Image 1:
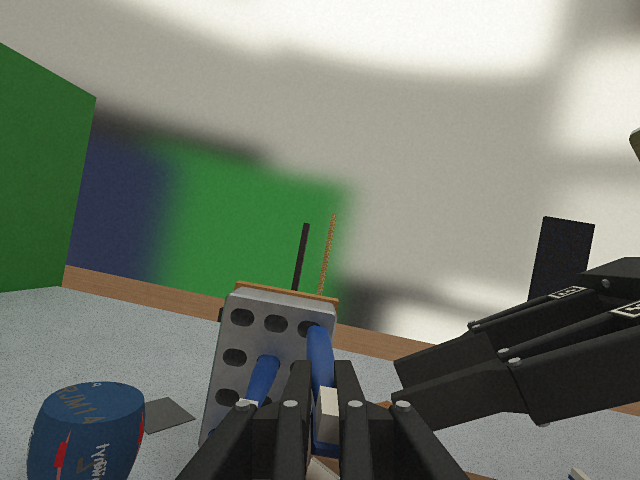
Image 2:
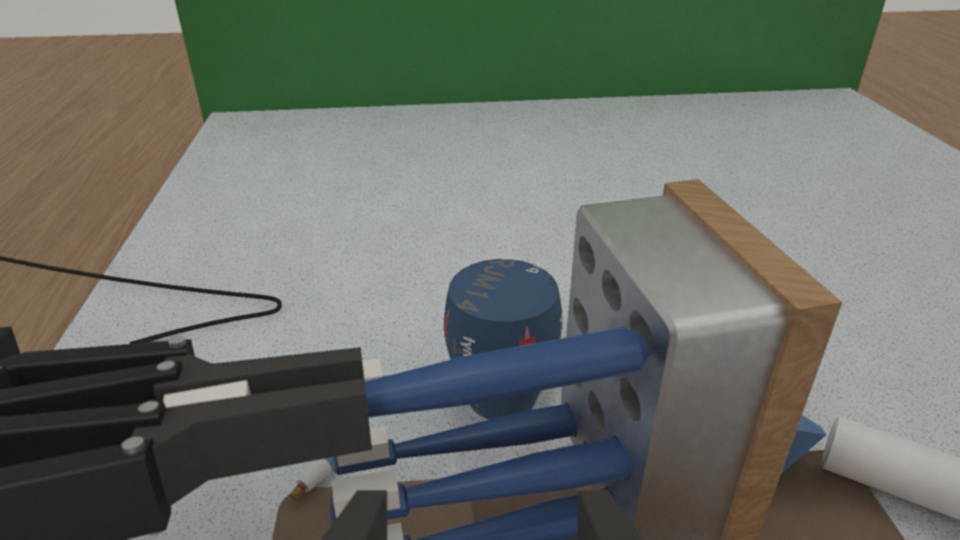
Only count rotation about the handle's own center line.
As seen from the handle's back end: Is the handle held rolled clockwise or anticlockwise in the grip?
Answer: Clockwise
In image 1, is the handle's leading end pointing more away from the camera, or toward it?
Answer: Away
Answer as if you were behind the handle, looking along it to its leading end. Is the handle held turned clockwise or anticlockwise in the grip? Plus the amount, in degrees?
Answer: 11 degrees clockwise
